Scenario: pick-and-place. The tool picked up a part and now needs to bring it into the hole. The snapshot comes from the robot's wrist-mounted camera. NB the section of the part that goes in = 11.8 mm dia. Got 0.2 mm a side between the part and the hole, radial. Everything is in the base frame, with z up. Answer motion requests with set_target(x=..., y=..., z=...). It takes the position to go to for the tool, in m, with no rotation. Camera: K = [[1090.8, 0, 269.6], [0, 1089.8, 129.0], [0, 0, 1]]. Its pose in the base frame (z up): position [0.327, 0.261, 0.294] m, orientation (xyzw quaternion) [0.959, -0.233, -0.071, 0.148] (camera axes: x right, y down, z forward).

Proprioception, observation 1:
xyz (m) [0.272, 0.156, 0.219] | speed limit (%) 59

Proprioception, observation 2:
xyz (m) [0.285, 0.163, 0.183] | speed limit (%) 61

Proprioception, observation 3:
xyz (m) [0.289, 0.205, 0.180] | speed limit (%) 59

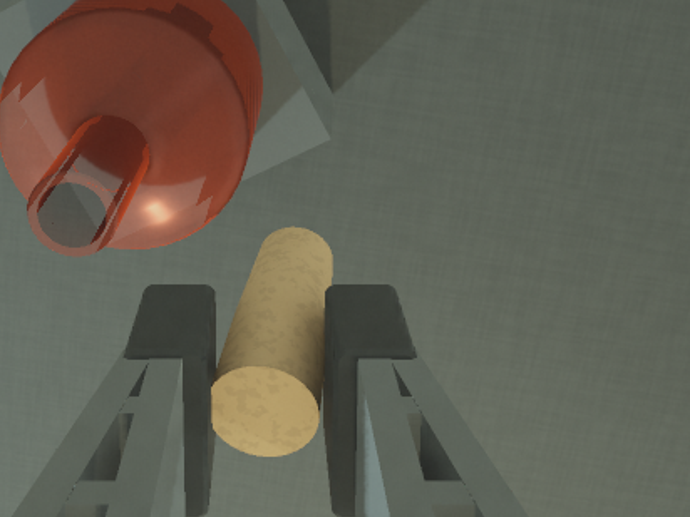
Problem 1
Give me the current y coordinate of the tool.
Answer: 0.205

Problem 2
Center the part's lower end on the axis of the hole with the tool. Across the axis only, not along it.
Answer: set_target(x=0.248, y=0.214, z=0.180)

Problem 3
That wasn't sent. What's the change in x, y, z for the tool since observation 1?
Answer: [0.017, 0.049, -0.039]

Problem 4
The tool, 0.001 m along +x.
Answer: set_target(x=0.290, y=0.205, z=0.180)
